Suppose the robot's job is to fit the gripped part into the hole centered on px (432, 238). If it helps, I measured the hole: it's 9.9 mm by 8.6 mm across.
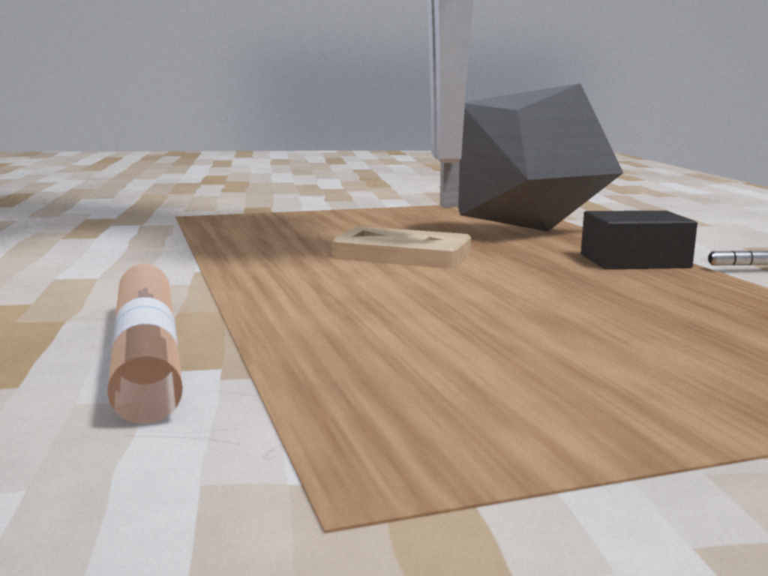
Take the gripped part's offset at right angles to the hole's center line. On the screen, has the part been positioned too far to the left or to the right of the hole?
It has been positioned too far to the right.

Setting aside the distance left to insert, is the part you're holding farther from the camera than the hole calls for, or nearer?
Nearer

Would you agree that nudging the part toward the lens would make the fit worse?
Yes
